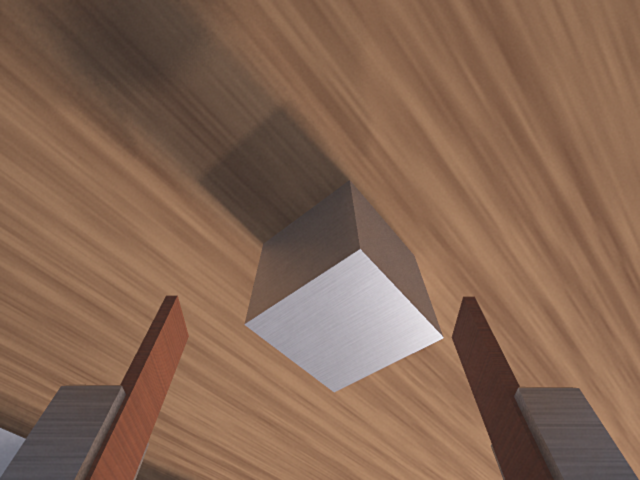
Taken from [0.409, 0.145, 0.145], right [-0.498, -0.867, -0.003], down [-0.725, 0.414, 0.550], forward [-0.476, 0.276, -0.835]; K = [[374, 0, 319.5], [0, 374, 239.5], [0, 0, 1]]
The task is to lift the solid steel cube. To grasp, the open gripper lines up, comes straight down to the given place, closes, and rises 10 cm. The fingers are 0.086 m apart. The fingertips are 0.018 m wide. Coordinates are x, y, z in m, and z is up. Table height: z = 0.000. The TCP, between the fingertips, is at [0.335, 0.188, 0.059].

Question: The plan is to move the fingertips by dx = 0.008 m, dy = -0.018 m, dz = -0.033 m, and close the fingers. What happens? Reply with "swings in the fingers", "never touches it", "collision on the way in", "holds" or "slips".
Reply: slips

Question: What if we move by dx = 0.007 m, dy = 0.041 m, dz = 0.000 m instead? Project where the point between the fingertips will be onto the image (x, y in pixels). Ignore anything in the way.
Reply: [205, 346]

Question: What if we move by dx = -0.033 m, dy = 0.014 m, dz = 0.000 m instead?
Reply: [332, 385]
